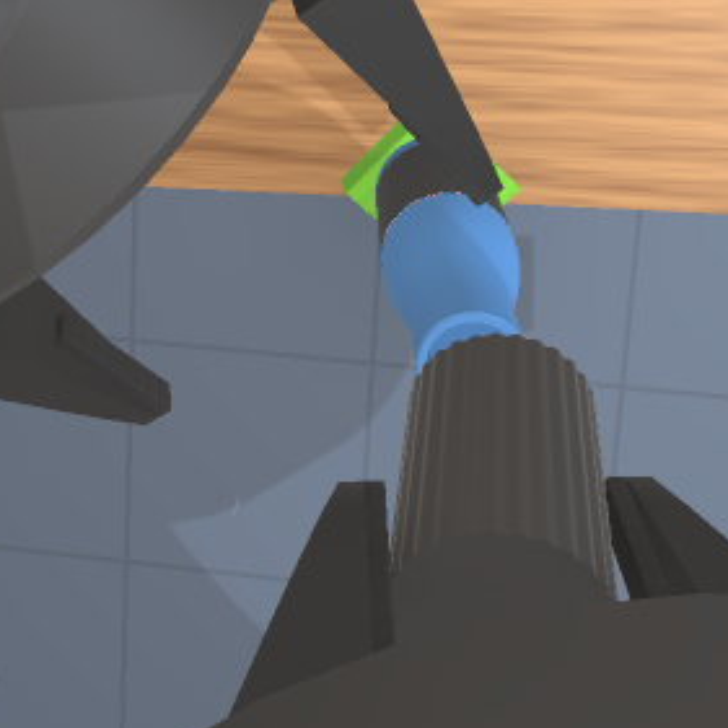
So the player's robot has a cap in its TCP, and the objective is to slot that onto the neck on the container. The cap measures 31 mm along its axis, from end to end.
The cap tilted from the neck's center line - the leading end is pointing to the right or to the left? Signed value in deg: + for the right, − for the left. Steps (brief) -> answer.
Leading end at [501, 410]
20 mm back along its center line: [500, 536]
If it were straight, that would be at [528, 519]
The difference has a component of 31.1 px to the left
At about 9.56 px/mm, that's 31.1 / 9.56 = 3.3 mm
Its rear end leans asin(3.3 / 20) = 9° that way, so its leading end points to the right
Final answer: 9

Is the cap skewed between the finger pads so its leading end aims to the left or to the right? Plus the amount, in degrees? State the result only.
8 degrees right

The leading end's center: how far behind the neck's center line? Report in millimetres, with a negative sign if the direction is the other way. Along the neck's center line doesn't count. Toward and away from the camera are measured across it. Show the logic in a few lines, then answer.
Leading end at [501, 410], neck at [471, 363]
Gap along the axis ≈ 21.5 mm
Pushed straight on, it lands at [479, 324]
Its miss has a component of 36.2 px toward the viewer
Scale that way ≈ 6.31 px/mm
Offset = 36.2 / 6.31 = 5.7 mm
Final answer: -5.7

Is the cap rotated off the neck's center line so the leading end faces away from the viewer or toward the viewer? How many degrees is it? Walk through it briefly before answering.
Leading end at [501, 410]
20 mm back along its center line: [500, 536]
If it were straight, that would be at [528, 519]
The difference has a component of 13.7 px away from the viewer
At about 8.09 px/mm, that's 13.7 / 8.09 = 1.7 mm
Its rear end leans asin(1.7 / 20) = 5° that way, so its leading end points toward the viewer
Final answer: 5 degrees toward
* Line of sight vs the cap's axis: 39 degrees
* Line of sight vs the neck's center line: 31 degrees
